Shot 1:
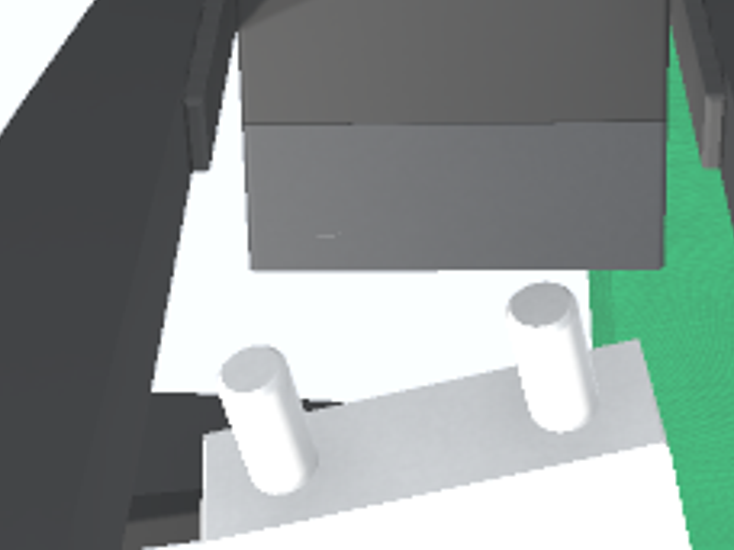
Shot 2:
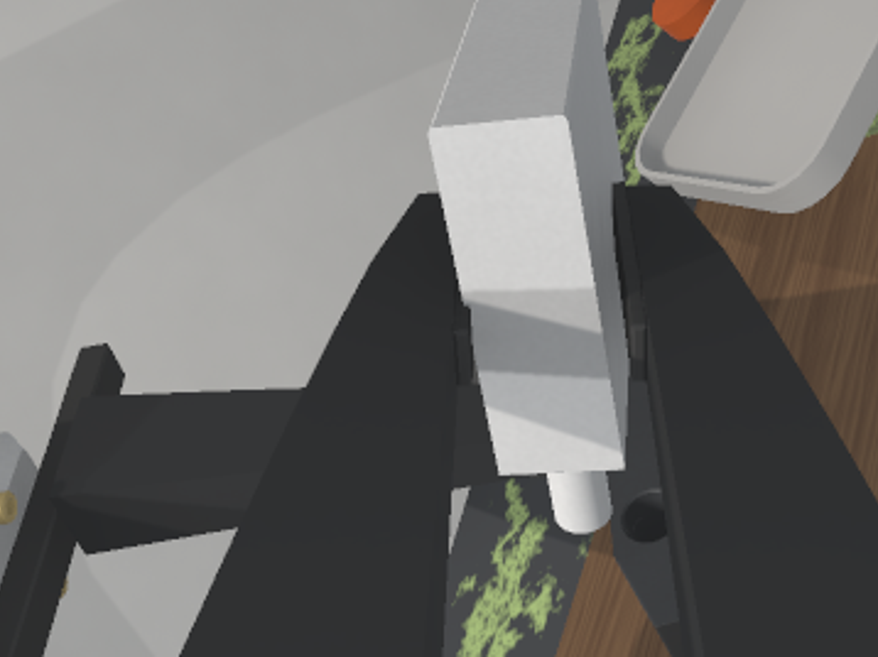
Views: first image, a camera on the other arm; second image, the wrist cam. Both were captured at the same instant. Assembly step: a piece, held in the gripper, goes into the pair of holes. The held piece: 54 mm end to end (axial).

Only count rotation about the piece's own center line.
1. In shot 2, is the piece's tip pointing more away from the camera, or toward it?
Away
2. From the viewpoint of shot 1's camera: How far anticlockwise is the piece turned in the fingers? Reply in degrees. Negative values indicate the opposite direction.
6.0
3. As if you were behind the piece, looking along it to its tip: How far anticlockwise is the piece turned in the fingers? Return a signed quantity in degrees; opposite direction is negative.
-6.0
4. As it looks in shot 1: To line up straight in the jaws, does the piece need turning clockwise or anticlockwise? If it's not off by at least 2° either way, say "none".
Clockwise
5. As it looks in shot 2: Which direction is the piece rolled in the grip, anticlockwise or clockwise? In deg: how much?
Clockwise, 6.0°
